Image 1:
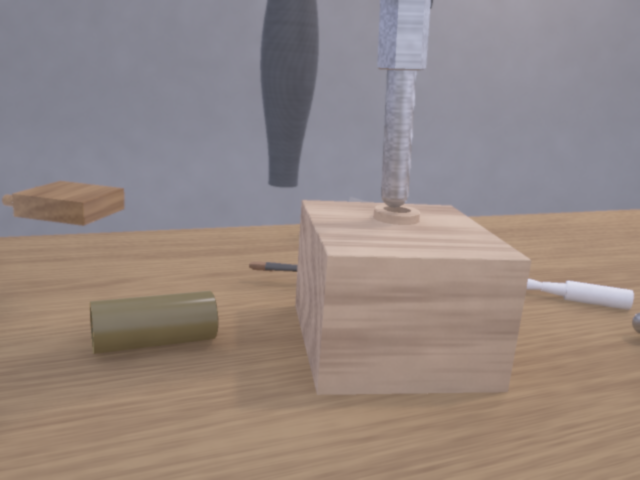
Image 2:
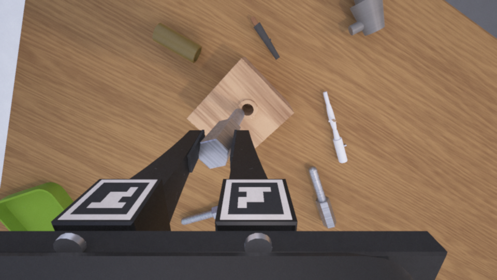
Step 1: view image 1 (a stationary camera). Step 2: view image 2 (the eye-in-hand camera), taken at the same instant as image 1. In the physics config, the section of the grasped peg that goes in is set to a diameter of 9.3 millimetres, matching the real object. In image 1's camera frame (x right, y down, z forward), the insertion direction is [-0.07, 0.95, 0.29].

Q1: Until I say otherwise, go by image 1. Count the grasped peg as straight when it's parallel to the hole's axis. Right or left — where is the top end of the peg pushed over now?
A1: It is pushed over to the left.

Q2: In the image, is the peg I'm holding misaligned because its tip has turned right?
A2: Yes

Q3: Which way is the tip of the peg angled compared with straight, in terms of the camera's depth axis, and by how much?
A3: Away from the camera, 2°

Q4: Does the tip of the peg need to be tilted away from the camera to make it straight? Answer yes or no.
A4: no

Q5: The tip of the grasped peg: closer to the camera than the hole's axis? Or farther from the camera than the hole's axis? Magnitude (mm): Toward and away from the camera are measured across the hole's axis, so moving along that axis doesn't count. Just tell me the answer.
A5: 7 mm closer

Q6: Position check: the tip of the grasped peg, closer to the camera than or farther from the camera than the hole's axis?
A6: Closer
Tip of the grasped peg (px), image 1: (393, 207)
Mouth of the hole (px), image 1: (397, 209)
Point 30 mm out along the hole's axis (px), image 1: (406, 122)
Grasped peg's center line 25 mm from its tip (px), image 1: (398, 133)
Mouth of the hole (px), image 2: (247, 109)
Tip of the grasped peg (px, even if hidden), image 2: (239, 113)
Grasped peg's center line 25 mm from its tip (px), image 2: (234, 121)
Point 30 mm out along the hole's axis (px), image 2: (245, 120)
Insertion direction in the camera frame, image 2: [0.05, -0.37, 0.93]
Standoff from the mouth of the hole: 2 mm
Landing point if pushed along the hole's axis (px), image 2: (239, 112)
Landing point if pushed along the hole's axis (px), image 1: (393, 213)

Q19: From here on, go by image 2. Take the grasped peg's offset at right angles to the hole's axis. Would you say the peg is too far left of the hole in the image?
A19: Yes
